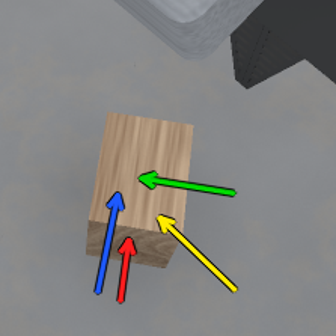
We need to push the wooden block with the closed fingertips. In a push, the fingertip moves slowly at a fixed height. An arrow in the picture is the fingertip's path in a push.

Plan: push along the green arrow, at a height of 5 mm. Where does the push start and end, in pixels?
From (233, 193) to (141, 178)

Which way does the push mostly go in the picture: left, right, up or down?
left

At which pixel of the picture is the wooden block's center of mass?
(137, 192)

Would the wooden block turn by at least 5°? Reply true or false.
true
